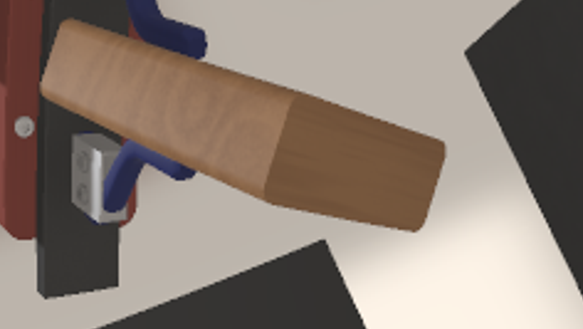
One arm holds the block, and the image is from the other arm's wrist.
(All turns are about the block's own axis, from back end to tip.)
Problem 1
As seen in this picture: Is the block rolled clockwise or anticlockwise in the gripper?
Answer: clockwise
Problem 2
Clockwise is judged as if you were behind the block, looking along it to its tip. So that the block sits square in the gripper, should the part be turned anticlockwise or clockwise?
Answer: clockwise
